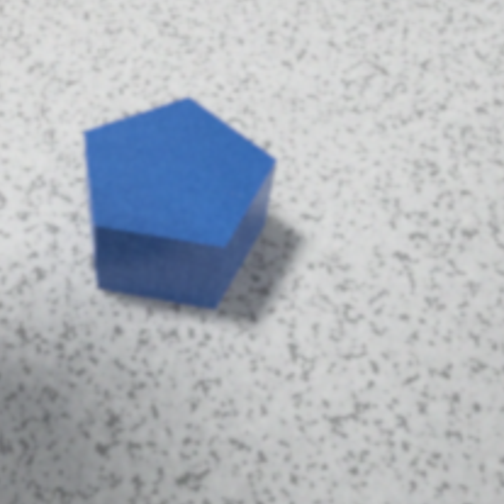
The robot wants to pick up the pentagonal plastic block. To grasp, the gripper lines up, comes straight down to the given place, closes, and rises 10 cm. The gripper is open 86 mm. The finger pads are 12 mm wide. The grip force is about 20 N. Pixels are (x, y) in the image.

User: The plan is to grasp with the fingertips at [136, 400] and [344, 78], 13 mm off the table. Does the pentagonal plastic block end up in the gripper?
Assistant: Yes
